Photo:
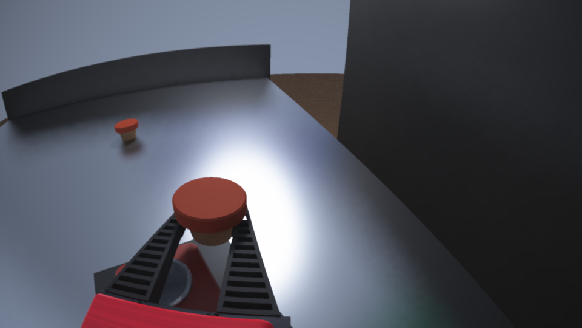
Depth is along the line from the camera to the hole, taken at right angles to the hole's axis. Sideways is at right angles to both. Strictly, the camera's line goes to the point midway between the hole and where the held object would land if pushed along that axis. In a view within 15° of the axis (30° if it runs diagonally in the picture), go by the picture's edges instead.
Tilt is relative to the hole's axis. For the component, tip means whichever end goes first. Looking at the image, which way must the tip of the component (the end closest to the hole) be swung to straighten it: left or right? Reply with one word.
right
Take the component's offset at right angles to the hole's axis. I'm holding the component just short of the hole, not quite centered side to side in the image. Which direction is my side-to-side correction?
Leftward.
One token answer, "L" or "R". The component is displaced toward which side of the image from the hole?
R
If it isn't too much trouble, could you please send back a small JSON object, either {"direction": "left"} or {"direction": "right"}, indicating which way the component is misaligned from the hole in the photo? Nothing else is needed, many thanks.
{"direction": "right"}
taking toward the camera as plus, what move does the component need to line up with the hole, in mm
+20.0 mm
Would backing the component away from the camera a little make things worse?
Yes
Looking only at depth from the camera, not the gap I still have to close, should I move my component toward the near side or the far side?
Toward the near side.
